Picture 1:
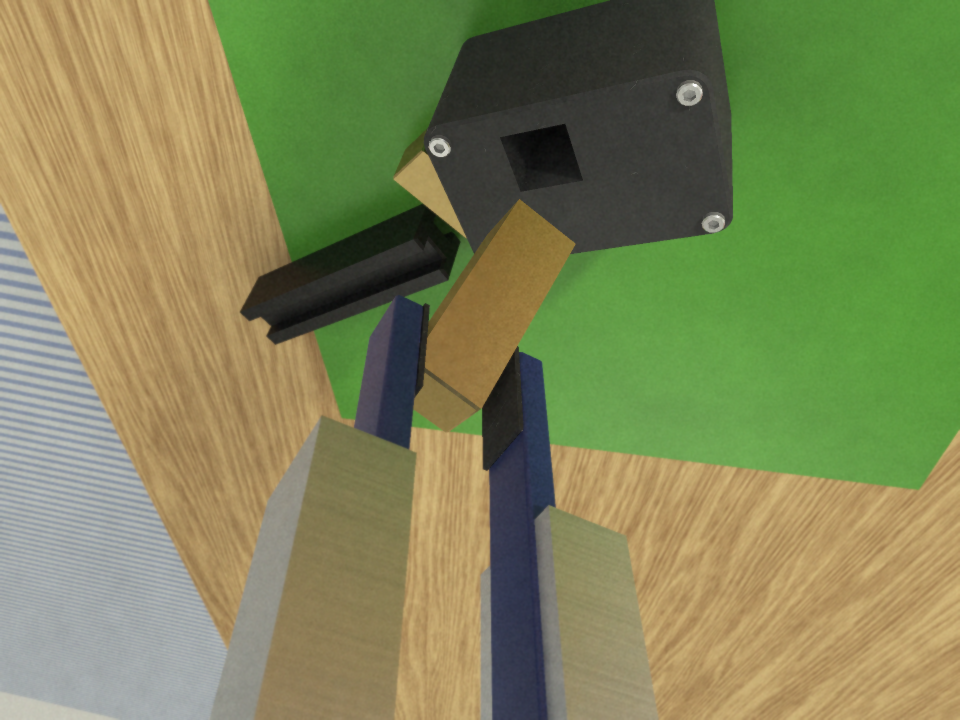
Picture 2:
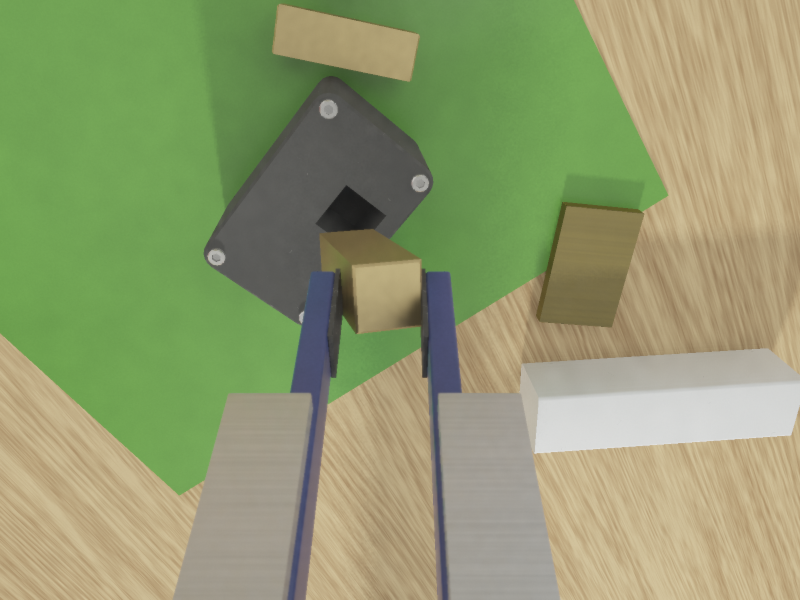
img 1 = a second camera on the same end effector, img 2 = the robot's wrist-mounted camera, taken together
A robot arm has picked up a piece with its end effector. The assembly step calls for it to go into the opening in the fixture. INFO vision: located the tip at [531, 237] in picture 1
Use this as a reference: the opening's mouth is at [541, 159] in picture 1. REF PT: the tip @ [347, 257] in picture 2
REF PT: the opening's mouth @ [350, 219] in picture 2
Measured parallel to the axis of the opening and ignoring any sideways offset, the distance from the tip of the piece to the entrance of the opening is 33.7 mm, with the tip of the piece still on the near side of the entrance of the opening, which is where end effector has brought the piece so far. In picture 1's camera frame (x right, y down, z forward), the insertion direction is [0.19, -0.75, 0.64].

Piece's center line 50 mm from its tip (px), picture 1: [438, 386]
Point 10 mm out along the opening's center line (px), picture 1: [536, 181]
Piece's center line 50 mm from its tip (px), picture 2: [385, 293]
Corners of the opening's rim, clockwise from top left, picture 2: [346, 184], [386, 215], [355, 252], [315, 223]
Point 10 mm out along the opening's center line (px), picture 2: [351, 228]
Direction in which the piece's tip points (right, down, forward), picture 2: [-0.27, -0.24, 0.93]
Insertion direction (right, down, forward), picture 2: [-0.08, -0.42, 0.90]
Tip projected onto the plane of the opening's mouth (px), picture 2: [347, 224]
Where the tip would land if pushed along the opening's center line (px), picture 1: [549, 158]

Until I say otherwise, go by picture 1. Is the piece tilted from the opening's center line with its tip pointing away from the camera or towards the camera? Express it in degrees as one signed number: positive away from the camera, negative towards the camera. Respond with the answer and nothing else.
-5

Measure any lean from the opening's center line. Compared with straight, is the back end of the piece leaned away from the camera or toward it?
Away from the camera

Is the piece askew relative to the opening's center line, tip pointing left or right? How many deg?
Right, 14 deg

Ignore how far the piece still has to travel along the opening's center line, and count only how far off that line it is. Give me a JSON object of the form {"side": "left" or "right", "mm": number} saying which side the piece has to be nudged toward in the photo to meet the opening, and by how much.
{"side": "left", "mm": 2.0}

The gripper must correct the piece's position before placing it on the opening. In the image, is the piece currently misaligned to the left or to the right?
To the right
